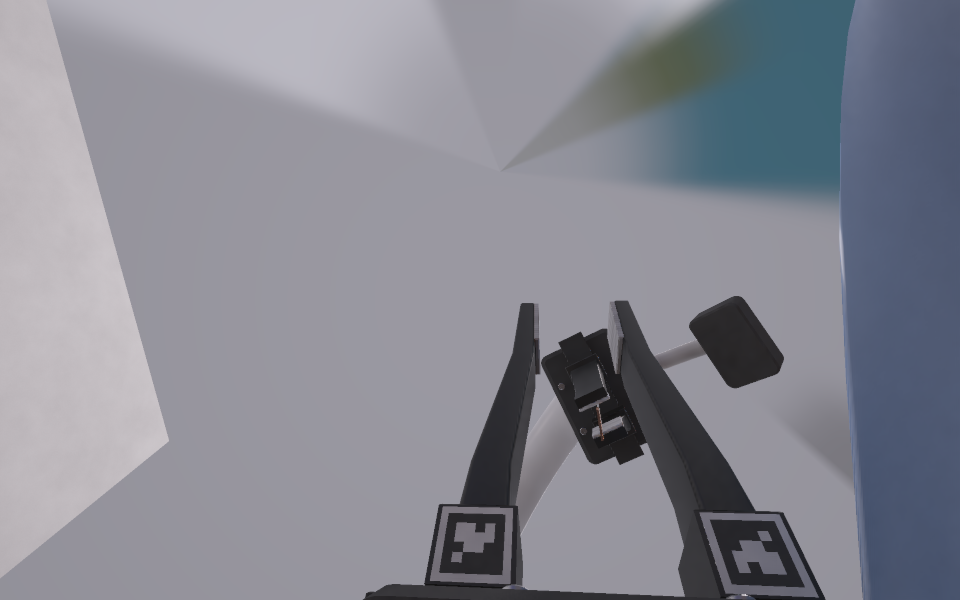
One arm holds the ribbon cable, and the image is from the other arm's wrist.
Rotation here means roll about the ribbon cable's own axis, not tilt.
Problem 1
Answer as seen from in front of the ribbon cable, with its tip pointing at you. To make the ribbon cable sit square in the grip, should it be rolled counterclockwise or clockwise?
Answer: Counterclockwise
